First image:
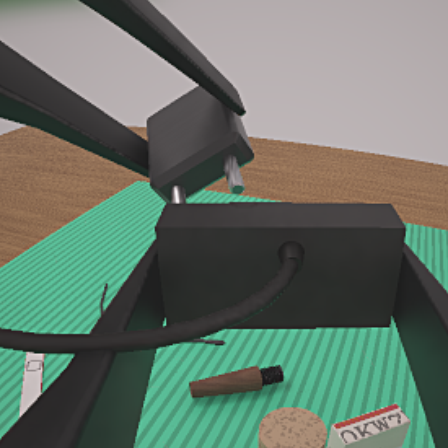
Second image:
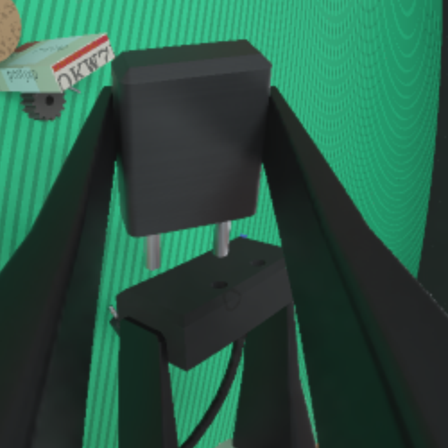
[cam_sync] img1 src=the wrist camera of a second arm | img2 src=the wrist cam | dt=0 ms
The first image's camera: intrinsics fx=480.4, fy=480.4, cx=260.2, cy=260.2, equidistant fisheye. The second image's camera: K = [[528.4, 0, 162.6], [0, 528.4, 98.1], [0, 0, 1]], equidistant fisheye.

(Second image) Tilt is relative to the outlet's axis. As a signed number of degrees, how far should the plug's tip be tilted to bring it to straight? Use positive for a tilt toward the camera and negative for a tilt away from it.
+21°
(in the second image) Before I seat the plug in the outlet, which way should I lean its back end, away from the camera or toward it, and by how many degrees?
Away from the camera, by 21 degrees.
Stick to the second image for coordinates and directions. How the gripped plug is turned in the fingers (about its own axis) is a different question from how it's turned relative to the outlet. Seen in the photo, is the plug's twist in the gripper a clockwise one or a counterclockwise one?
It's a counterclockwise twist.
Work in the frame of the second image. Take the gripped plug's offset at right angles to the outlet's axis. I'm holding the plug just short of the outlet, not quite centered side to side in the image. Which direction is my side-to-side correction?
Rightward.
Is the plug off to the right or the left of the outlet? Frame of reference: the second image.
It's off to the left.
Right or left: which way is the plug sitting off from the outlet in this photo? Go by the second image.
left
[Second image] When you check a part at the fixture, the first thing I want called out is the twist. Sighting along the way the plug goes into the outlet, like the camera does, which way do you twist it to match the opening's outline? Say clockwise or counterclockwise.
counterclockwise
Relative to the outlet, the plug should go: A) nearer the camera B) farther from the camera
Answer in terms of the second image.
B
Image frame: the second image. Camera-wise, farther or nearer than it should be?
Nearer
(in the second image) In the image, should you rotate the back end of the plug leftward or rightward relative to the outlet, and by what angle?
Leftward, 5°
